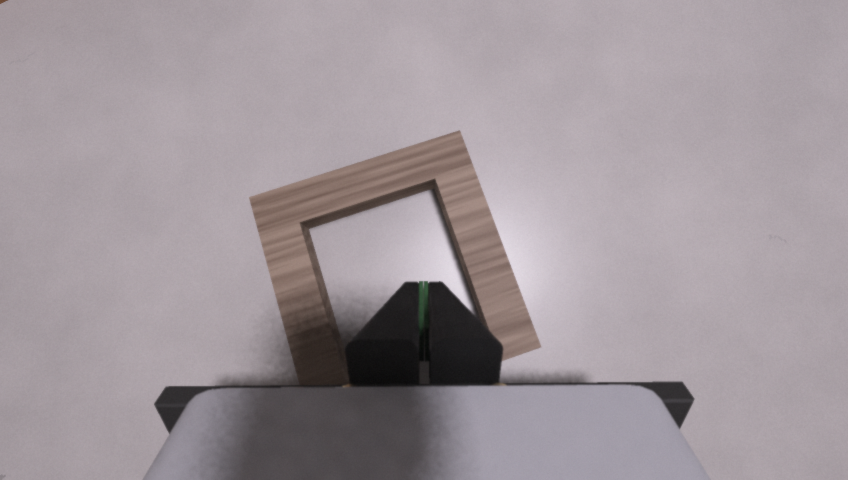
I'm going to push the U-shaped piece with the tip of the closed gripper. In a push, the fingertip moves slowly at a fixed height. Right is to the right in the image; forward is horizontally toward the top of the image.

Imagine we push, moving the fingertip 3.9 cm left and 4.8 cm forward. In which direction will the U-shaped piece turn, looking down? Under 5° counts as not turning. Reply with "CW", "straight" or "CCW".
straight

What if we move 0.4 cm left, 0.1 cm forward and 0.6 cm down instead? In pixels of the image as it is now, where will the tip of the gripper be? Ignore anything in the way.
(412, 293)

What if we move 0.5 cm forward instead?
(424, 282)

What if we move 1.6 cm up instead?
(423, 295)

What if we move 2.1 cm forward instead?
(423, 237)
